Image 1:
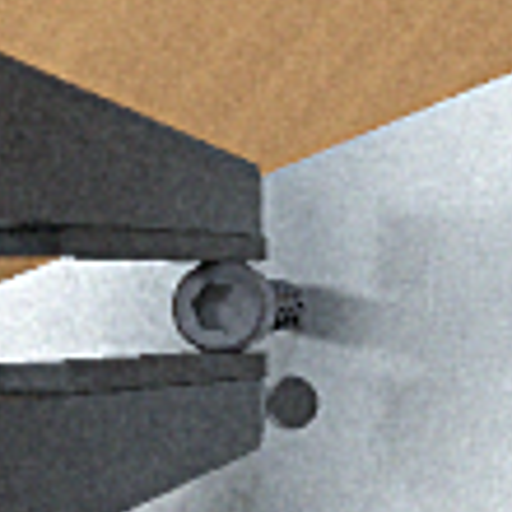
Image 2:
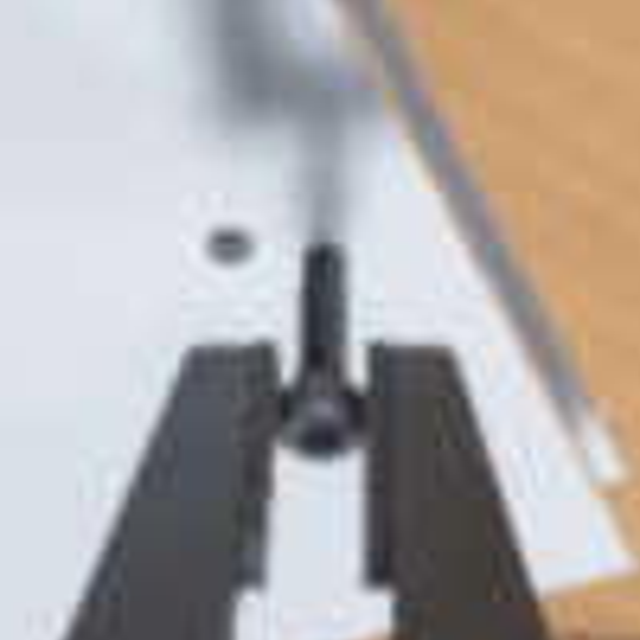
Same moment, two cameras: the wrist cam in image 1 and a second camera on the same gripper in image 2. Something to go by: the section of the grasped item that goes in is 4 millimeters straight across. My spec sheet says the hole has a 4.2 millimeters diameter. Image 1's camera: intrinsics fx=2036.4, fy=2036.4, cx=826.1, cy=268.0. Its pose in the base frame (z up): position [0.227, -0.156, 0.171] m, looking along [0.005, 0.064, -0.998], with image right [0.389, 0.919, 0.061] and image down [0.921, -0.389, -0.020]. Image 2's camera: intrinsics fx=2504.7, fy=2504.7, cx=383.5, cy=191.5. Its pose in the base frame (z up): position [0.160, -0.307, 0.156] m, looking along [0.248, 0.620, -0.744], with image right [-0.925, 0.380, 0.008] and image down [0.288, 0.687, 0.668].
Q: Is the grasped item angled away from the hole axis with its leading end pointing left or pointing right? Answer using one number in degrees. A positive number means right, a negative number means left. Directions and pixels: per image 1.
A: 0
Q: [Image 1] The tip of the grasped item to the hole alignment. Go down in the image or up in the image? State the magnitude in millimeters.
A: 7.5 mm down
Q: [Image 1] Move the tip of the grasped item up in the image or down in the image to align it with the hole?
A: Down
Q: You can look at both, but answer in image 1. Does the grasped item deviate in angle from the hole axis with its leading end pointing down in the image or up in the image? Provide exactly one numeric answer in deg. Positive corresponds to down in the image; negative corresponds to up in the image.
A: 0
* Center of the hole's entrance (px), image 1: x=290, y=403
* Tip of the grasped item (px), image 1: x=279, y=305
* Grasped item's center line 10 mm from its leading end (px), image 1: x=248, y=306
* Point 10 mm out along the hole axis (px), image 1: x=262, y=409
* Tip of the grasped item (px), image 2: x=325, y=258
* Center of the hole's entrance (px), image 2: x=229, y=246
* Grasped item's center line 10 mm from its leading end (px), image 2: x=322, y=350
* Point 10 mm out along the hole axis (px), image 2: x=224, y=337
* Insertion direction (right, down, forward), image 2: [-0.01, -0.67, 0.74]
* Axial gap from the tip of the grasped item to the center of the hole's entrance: 1.9 mm
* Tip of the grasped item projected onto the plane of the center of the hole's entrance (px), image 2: x=325, y=242
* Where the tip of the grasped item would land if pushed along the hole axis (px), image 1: x=284, y=305
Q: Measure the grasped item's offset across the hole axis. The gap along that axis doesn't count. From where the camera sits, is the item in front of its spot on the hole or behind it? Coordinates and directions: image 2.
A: in front
